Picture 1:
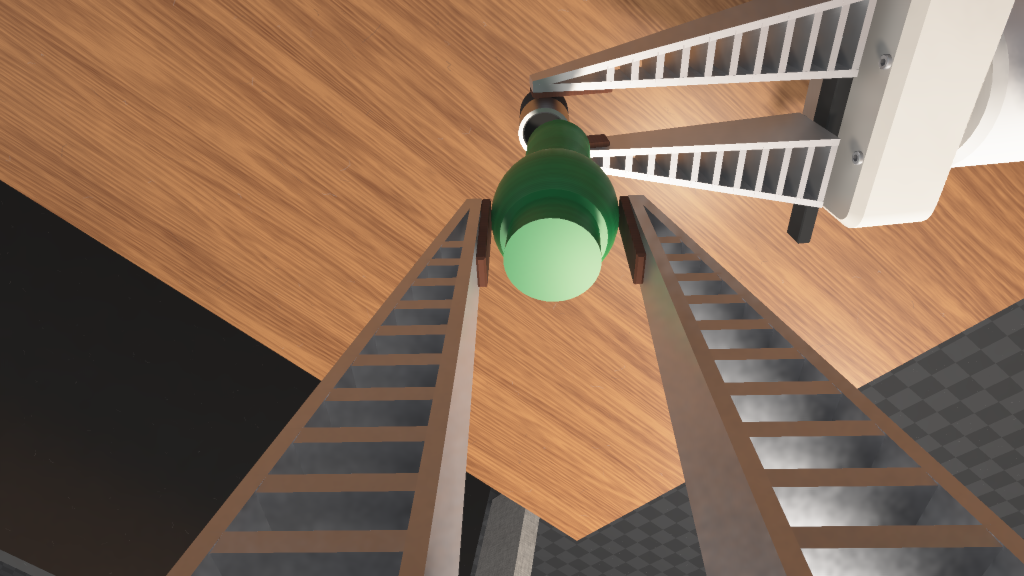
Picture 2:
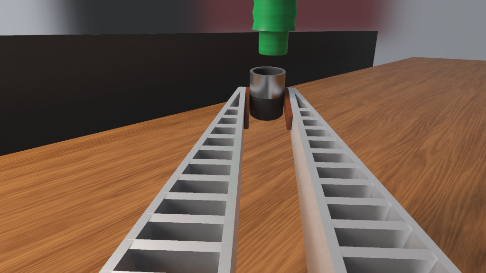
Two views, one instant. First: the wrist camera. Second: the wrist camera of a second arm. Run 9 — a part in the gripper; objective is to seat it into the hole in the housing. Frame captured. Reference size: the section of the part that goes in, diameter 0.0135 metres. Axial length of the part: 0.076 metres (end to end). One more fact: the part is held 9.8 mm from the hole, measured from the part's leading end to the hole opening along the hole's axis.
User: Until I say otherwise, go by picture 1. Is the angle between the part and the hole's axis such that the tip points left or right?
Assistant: right
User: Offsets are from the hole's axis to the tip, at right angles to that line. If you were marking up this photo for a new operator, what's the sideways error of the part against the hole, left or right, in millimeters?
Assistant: Right, 4.7 mm
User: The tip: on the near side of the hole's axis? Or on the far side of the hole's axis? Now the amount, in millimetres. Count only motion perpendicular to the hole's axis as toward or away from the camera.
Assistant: near side, 1.7 mm
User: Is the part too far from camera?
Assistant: No
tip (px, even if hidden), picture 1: (558, 138)
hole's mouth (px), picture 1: (544, 133)
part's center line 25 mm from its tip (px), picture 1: (557, 169)
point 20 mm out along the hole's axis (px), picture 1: (545, 156)
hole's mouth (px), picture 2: (267, 71)
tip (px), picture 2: (272, 53)
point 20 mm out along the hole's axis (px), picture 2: (269, 29)
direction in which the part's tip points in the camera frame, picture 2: [-0.01, 0.91, 0.42]
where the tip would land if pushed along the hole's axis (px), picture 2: (271, 73)
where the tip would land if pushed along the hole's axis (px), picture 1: (558, 127)
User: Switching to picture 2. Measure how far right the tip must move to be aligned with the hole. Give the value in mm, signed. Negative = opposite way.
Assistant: -2.1
